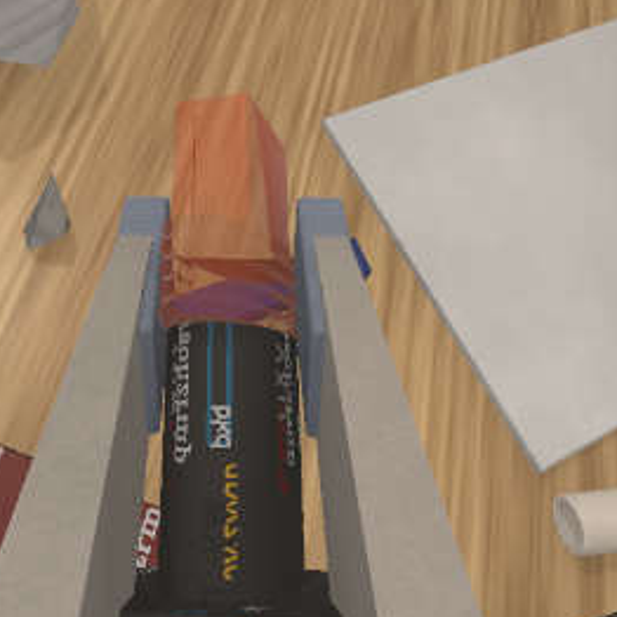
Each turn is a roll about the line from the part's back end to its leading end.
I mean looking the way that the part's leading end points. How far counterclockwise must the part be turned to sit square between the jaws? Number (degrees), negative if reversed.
-17

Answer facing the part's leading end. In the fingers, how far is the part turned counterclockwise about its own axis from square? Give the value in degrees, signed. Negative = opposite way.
-17
